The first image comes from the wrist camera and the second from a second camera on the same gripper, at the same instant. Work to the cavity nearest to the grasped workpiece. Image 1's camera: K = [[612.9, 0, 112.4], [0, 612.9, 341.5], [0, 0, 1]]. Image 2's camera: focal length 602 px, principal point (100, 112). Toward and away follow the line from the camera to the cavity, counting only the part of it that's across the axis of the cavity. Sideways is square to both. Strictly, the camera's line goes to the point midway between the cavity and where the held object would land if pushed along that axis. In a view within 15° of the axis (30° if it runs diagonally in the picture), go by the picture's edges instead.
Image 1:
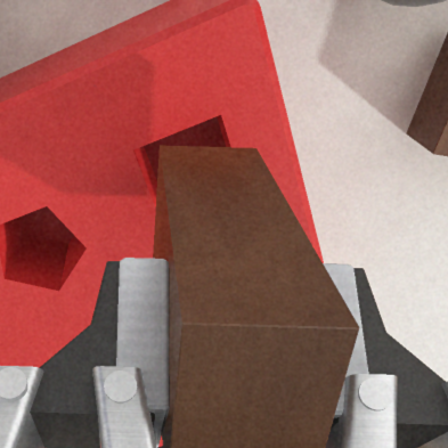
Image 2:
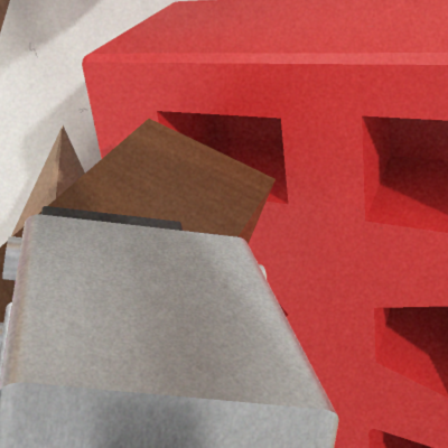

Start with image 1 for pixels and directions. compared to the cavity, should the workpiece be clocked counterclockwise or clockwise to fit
counterclockwise
